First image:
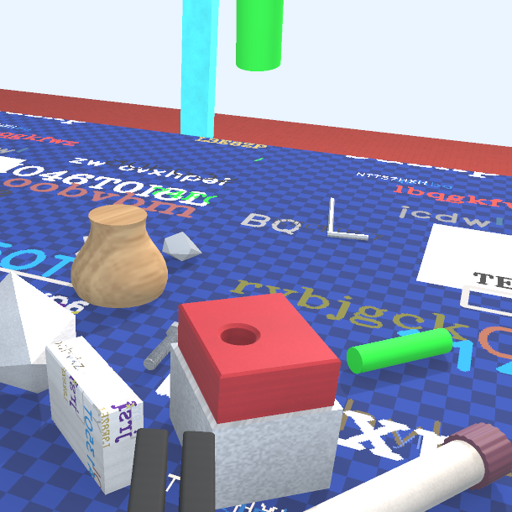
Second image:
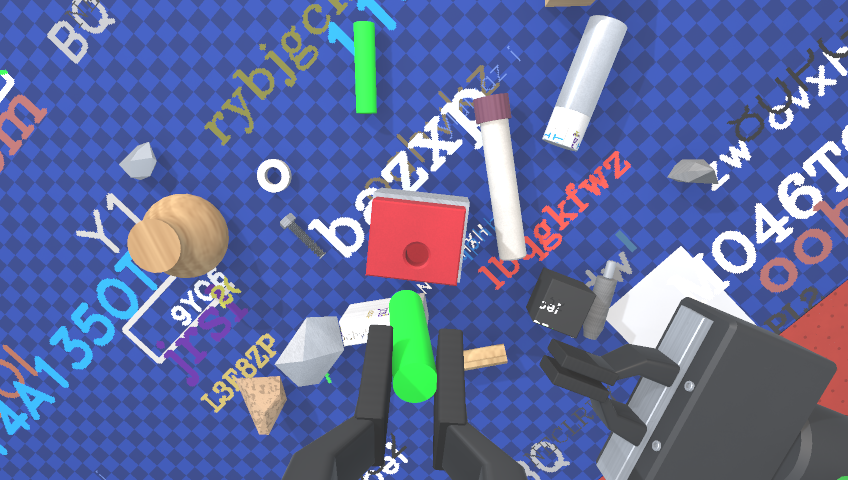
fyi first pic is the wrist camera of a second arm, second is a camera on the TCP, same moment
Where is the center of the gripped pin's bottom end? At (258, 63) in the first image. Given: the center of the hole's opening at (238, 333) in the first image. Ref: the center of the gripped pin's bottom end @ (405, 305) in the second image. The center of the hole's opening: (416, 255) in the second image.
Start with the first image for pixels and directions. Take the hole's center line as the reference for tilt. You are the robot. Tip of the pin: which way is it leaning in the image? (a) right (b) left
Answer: a
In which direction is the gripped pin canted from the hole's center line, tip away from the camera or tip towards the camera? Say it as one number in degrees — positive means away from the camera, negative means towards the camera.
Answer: +10
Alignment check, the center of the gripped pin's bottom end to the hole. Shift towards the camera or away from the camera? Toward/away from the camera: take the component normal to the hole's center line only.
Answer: away
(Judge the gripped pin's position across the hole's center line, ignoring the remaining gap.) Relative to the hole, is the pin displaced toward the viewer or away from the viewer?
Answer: Toward the viewer
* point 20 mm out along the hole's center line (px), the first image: (242, 280)
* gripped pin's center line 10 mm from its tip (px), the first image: (259, 24)
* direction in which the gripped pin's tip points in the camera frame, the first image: [0.05, 0.77, 0.64]
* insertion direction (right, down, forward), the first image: [-0.02, 0.87, 0.50]
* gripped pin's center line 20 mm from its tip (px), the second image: (409, 331)
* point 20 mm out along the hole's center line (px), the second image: (414, 263)
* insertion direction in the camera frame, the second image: [0.06, -0.18, 0.98]
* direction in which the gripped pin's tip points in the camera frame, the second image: [-0.07, -0.30, 0.95]
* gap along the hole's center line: 86.0 mm
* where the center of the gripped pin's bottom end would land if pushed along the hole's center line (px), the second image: (419, 256)
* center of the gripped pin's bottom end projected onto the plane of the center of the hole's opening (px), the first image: (238, 336)
